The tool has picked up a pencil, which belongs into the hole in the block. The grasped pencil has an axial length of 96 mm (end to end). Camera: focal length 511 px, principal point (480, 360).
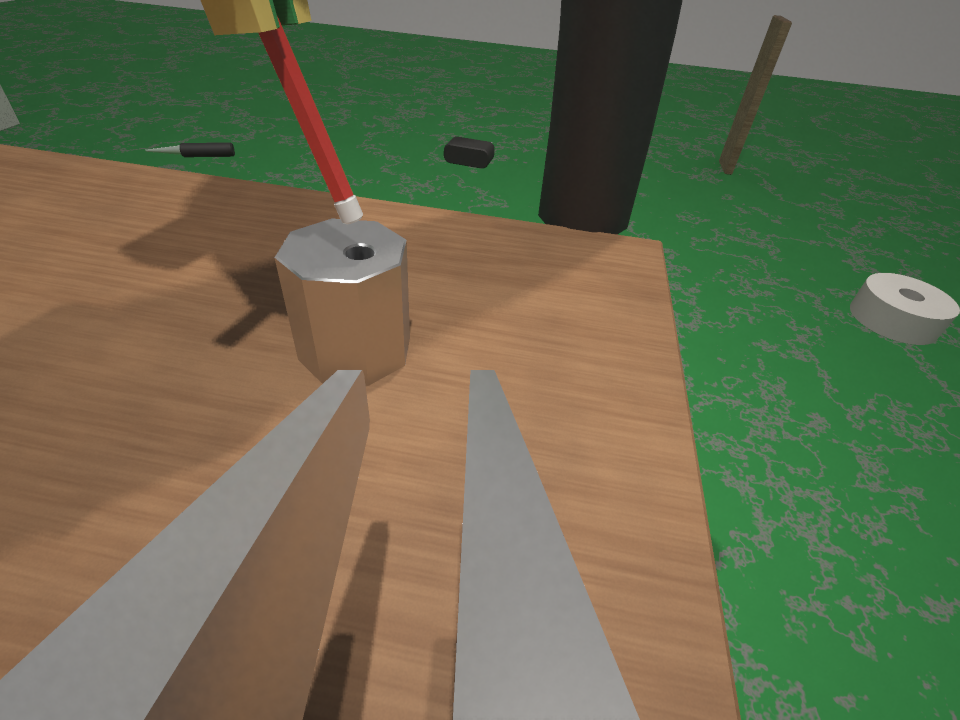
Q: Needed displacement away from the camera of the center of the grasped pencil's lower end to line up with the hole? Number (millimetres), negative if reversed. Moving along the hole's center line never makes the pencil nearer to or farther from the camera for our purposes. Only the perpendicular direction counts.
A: 4.9
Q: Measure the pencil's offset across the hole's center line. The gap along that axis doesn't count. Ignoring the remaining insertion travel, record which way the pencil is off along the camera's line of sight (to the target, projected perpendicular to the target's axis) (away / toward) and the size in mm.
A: Toward, 4.9 mm
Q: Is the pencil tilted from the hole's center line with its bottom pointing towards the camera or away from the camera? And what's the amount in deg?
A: Towards, 11 degrees
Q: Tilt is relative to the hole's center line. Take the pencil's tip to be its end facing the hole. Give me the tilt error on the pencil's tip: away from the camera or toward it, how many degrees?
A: Toward the camera, 11°
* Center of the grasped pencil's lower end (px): (353, 220)
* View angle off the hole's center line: 60 degrees
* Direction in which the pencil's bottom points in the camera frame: [0.28, 0.79, 0.55]
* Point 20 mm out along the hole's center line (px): (355, 208)
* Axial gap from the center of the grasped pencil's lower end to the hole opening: 17.1 mm
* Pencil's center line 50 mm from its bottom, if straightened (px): (338, 84)
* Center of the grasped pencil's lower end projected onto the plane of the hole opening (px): (357, 257)
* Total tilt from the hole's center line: 21 degrees
